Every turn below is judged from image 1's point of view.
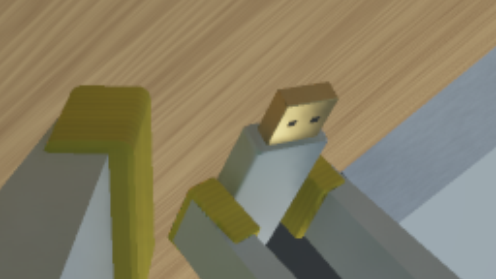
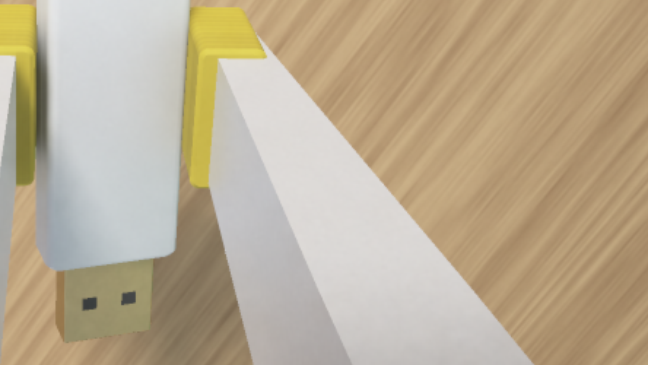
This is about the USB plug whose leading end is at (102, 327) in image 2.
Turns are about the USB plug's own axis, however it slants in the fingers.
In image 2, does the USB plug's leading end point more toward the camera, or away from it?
away
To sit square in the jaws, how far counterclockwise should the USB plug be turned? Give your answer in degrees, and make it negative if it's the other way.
15
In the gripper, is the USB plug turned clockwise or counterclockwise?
clockwise
